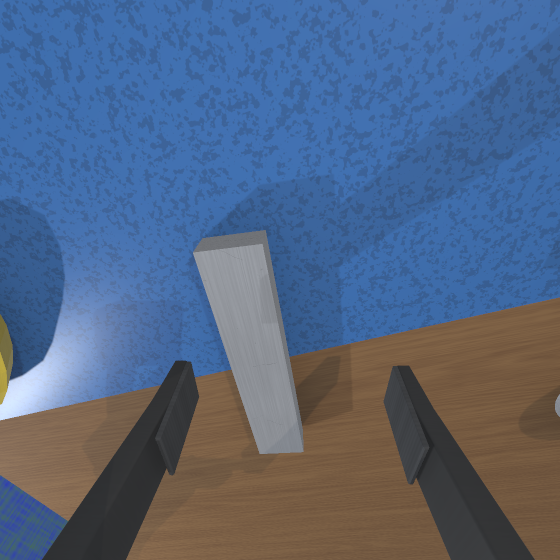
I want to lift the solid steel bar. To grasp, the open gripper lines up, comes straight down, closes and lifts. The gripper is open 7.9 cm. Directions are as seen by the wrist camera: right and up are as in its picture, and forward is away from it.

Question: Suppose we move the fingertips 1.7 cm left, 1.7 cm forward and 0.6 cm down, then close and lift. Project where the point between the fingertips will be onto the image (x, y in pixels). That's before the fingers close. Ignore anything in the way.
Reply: (253, 382)

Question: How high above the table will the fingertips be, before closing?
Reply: 2.1 cm

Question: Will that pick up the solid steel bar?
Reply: No
